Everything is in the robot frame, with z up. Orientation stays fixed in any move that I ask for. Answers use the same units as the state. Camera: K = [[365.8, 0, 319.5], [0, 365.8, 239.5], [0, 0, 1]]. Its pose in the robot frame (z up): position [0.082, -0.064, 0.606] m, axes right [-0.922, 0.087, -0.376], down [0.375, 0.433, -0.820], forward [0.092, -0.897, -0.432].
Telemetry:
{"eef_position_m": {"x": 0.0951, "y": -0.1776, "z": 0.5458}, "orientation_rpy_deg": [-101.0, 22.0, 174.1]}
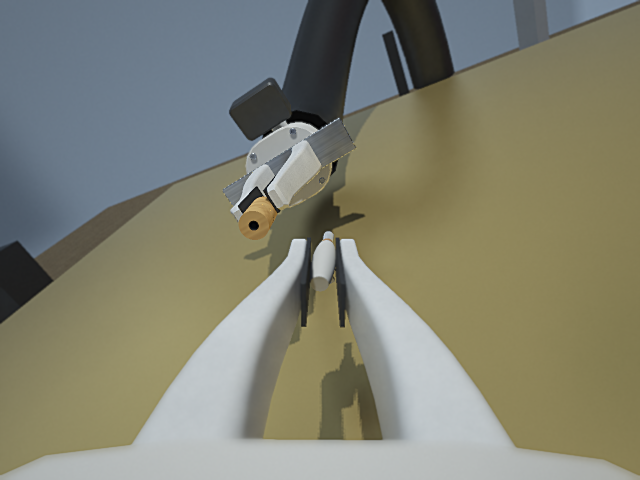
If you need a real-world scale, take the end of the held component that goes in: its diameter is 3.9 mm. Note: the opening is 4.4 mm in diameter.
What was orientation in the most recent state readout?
[-101.0, 22.0, 174.1]

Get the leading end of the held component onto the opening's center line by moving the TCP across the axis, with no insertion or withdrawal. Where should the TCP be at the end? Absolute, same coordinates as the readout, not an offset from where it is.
{"x": 0.1240, "y": -0.1819, "z": 0.5579}
